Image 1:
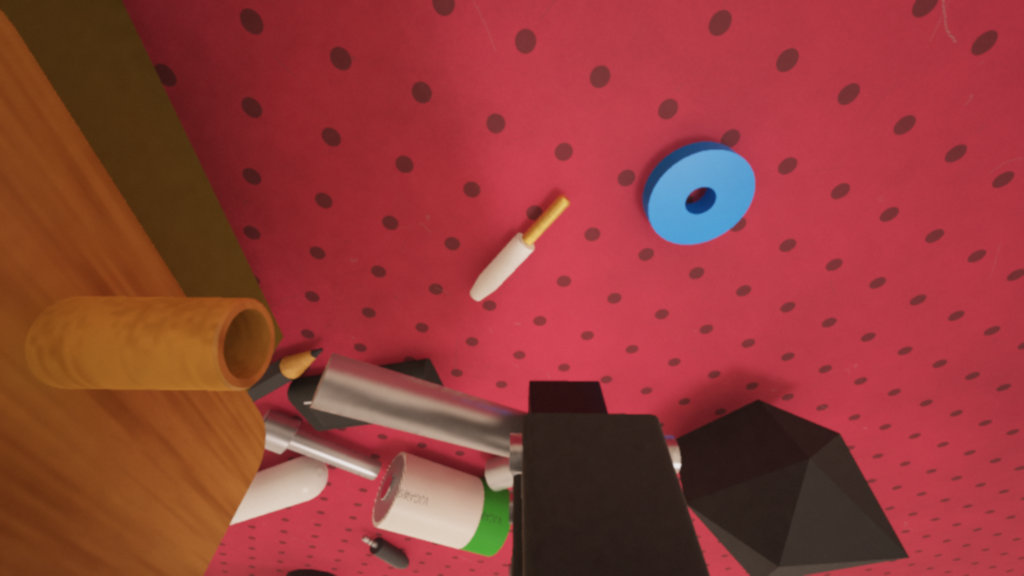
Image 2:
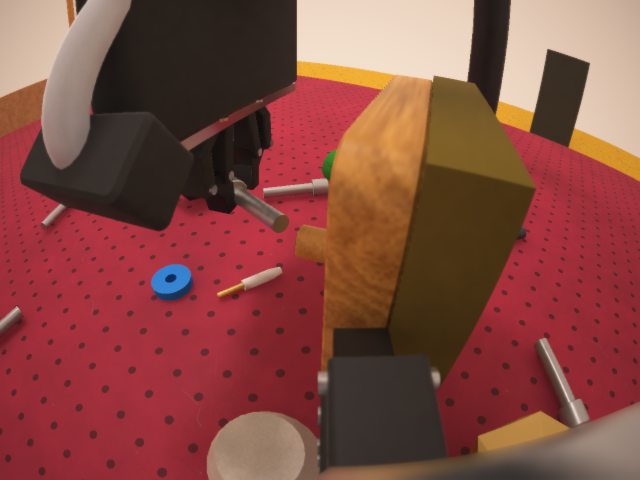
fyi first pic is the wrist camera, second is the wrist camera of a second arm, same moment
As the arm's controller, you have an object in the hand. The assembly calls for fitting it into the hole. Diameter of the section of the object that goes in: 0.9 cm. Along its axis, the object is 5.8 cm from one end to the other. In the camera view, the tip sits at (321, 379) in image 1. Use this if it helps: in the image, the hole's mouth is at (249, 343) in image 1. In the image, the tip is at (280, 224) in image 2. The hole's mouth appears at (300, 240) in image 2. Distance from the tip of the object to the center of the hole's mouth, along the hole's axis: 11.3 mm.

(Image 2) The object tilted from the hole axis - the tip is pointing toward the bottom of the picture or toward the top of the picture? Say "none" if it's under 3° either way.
down

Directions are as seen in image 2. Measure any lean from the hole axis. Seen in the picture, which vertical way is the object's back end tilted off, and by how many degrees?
Up, 15°

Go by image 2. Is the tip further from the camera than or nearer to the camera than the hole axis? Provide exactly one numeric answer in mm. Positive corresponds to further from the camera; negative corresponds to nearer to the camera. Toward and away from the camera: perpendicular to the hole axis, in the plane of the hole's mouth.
+2.1

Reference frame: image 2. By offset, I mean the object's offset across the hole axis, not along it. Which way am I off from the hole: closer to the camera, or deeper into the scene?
Deeper into the scene.

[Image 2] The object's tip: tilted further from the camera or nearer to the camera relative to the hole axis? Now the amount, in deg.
27° nearer

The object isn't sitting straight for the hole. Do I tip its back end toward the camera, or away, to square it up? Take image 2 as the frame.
Toward
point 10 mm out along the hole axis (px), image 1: (311, 344)
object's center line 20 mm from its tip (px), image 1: (435, 411)
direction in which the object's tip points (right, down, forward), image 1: [-0.85, -0.37, -0.37]
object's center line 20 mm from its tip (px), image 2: (258, 208)
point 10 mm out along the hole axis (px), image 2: (279, 236)
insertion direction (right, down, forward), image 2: [0.95, 0.21, -0.24]
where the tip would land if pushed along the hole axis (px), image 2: (304, 228)
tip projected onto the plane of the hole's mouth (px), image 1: (251, 378)
